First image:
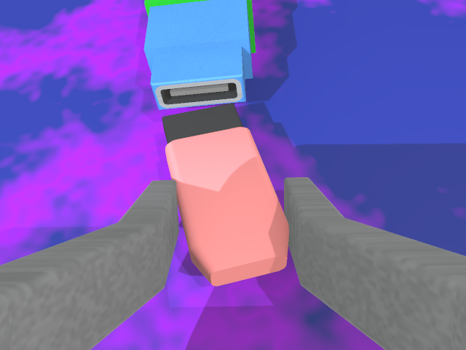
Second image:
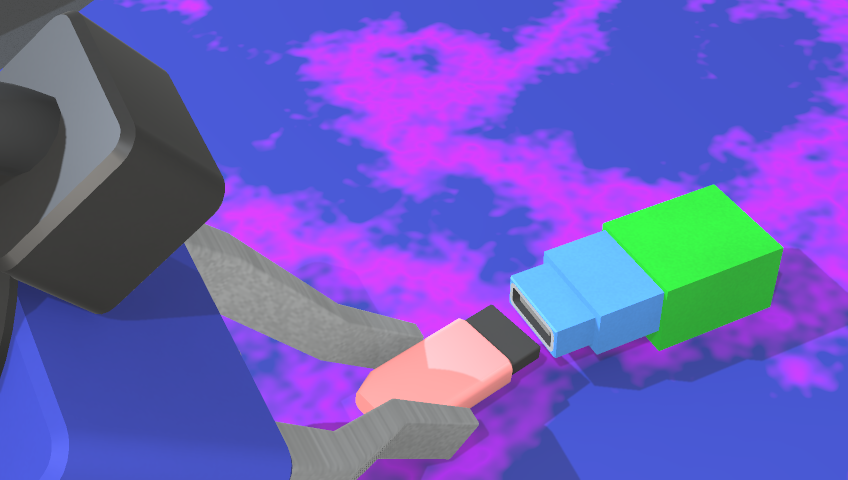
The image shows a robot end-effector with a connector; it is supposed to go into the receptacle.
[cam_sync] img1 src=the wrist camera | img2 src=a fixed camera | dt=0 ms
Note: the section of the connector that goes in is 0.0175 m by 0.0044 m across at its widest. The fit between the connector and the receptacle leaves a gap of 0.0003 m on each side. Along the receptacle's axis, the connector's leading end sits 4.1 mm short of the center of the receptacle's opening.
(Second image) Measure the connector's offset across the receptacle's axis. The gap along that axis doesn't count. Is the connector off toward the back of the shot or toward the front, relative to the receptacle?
Toward the back
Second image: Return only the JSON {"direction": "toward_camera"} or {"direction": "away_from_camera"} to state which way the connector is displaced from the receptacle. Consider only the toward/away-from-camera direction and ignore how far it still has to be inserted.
{"direction": "away_from_camera"}
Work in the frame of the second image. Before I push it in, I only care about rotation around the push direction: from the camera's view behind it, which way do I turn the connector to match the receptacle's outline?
Counterclockwise
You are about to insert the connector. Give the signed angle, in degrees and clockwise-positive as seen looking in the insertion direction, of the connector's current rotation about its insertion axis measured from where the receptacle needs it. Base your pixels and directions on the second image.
+6°
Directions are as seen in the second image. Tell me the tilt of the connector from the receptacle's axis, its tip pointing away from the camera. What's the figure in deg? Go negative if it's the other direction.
10
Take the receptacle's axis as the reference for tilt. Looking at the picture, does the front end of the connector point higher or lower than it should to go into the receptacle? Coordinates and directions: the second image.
higher
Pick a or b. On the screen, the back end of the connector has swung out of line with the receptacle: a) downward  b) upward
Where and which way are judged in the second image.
a
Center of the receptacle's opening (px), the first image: x=199, y=93
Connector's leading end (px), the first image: x=198, y=115
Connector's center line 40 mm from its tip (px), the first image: x=244, y=256
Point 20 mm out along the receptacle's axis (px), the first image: x=197, y=158
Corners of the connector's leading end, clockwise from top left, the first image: x=161, y=116, x=233, y=102, x=234, y=115, x=163, y=129
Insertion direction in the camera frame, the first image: [-0.01, -0.79, 0.62]
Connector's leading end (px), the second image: x=515, y=330
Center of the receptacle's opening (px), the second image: x=531, y=316
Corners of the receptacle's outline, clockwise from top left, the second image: x=513, y=286, x=551, y=333, x=550, y=348, x=512, y=301
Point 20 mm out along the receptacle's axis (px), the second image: x=457, y=344
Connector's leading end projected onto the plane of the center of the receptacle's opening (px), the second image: x=529, y=324
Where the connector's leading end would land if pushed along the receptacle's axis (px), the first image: x=199, y=103
